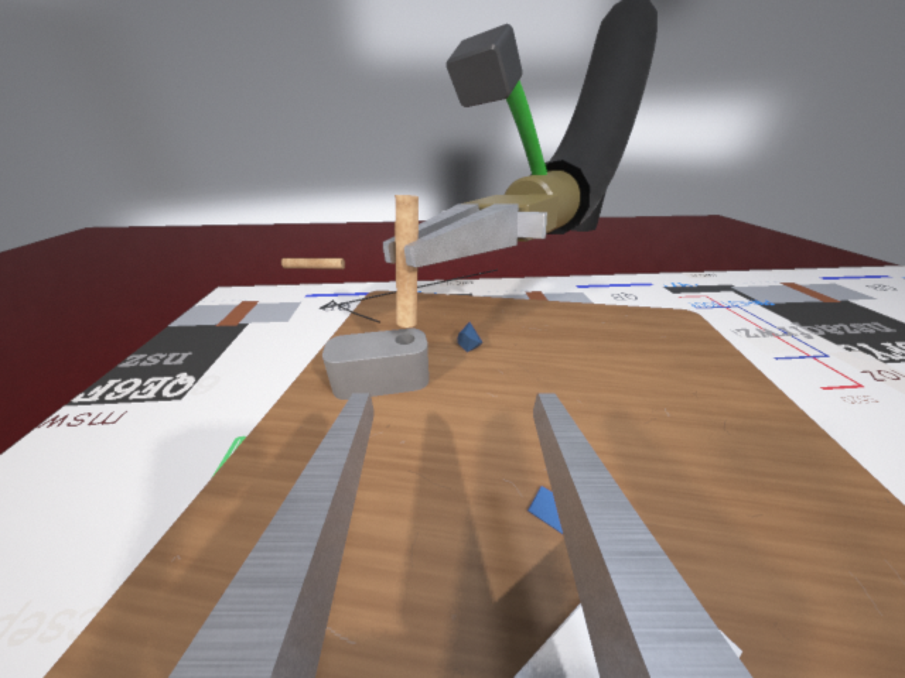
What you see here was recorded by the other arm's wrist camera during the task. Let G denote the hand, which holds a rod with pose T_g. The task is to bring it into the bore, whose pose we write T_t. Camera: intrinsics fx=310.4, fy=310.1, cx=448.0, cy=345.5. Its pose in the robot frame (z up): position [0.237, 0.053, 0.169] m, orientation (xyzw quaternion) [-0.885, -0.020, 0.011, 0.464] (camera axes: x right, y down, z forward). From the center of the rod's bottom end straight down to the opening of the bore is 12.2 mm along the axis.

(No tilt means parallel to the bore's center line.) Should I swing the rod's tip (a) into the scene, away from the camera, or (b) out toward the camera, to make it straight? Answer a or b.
a

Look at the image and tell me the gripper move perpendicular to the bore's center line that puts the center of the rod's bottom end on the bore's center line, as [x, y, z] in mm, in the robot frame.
[-1.8, -2.8, 0.0]

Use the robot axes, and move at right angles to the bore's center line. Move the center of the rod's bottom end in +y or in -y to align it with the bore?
-y

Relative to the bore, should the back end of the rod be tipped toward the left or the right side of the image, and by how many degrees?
Toward the left side, 4.8 degrees

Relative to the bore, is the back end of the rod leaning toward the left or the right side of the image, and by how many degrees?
Toward the right side, 4.8 degrees

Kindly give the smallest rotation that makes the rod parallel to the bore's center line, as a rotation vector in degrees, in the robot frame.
[6, -4, 0]

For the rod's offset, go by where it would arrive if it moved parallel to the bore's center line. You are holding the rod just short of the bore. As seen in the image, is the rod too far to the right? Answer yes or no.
Yes
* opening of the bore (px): (404, 339)
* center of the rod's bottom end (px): (406, 323)
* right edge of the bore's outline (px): (414, 338)
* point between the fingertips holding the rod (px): (397, 255)
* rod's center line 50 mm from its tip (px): (406, 253)
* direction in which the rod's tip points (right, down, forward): [-0.07, 0.87, 0.49]
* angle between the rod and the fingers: 83.2 deg
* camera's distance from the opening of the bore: 23.4 cm
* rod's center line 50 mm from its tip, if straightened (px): (400, 255)
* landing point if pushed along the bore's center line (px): (408, 337)
